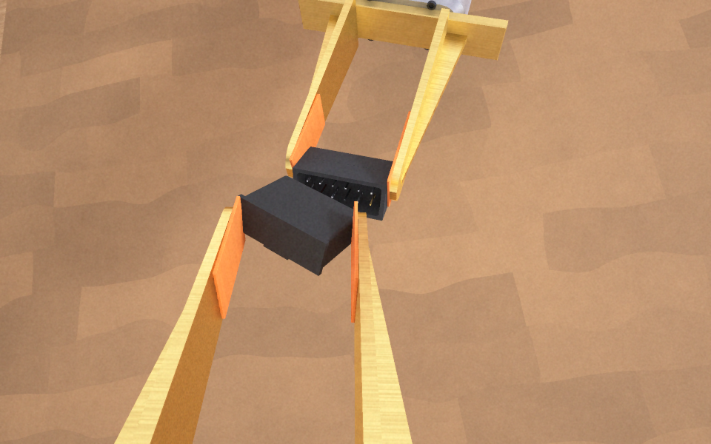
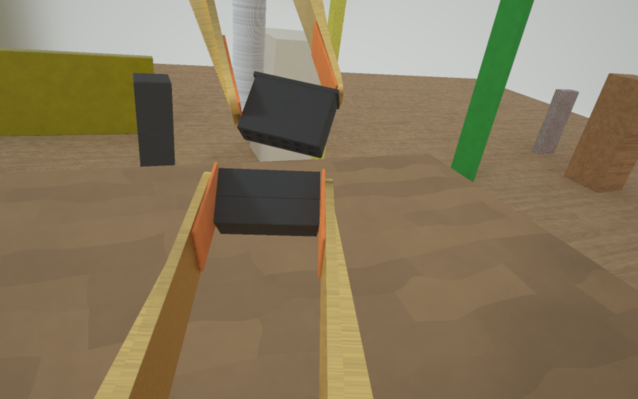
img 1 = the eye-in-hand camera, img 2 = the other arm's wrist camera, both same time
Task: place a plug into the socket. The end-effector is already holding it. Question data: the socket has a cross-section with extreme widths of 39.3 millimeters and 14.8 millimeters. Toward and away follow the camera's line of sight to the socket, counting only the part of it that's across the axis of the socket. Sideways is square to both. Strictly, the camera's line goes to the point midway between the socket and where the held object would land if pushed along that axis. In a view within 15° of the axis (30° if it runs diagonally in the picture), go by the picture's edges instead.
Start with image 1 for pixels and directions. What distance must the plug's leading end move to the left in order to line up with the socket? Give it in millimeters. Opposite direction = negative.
-4.0

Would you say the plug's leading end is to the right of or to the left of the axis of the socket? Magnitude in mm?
4.0 mm left

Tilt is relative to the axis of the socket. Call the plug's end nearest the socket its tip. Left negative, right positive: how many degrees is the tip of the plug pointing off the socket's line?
16°

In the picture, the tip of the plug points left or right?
right

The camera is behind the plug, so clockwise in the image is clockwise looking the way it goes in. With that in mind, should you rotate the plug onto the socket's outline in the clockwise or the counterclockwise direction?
Rotate it in the counterclockwise direction.

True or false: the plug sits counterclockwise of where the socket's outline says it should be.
False.

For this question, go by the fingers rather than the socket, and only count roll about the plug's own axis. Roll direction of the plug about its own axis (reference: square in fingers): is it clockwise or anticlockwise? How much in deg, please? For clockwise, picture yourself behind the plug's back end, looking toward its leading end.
11 degrees clockwise
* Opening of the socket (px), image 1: (337, 194)
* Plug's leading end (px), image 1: (319, 207)
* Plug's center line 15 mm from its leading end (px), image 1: (298, 221)
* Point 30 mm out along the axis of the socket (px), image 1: (316, 231)
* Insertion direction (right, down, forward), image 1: [0.25, -0.54, 0.81]
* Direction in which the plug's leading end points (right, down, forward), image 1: [0.48, -0.39, 0.79]
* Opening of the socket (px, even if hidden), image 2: (270, 178)
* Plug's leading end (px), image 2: (279, 143)
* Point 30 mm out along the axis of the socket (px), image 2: (273, 118)
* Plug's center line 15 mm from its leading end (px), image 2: (289, 114)
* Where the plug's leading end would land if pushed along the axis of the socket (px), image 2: (278, 176)
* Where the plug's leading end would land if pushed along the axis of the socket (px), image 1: (330, 189)

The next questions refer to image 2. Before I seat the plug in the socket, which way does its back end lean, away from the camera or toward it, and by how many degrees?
Toward the camera, by 6 degrees.

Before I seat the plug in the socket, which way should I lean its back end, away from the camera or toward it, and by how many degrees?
Away from the camera, by 6 degrees.

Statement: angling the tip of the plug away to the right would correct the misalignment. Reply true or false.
true

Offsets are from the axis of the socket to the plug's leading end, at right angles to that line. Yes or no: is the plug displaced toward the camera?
Yes

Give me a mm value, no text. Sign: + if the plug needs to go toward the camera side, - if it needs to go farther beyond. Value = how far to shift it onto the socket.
-2.3
